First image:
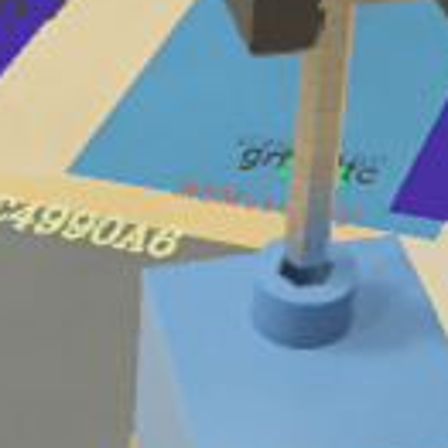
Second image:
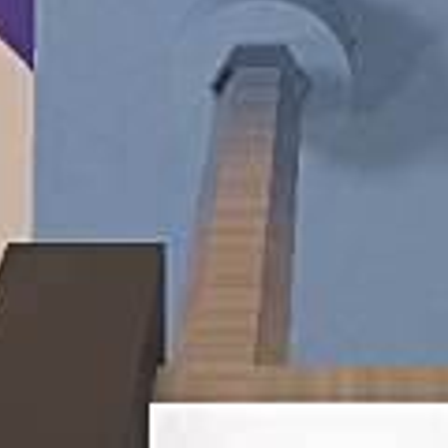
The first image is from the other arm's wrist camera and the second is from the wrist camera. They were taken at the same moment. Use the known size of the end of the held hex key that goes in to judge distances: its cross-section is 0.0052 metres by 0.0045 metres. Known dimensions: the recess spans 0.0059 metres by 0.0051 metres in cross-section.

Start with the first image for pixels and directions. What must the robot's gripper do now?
It's lined up and straight, so slide it straight in.
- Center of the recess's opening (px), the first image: (305, 268)
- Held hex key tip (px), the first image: (306, 255)
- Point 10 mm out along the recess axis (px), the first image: (312, 193)
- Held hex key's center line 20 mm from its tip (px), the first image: (321, 102)
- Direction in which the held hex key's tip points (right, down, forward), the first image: [-0.10, 0.89, 0.44]
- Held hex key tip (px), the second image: (258, 102)
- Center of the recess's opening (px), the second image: (261, 89)
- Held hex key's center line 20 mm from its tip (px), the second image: (239, 265)
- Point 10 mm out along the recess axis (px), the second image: (253, 159)
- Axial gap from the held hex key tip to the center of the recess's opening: 1.8 mm
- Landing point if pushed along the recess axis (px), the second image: (260, 90)
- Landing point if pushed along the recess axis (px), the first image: (304, 268)
